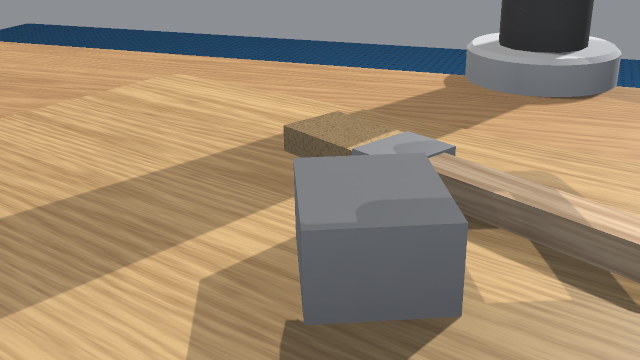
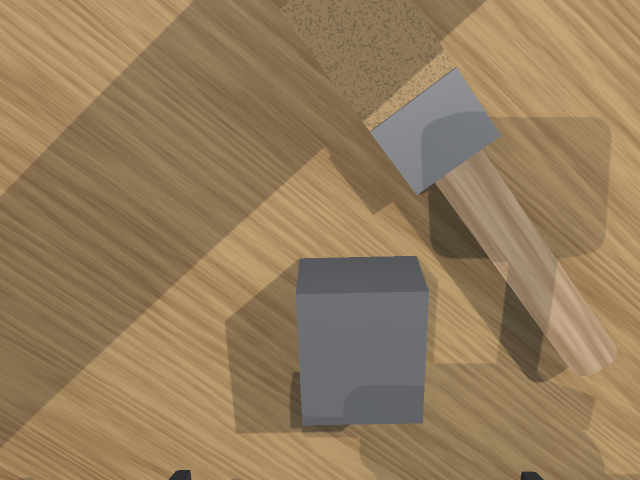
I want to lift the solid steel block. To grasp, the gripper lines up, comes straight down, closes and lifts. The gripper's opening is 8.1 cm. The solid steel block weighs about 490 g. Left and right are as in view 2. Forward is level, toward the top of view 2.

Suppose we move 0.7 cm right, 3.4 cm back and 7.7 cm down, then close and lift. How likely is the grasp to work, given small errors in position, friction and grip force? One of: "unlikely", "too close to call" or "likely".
too close to call
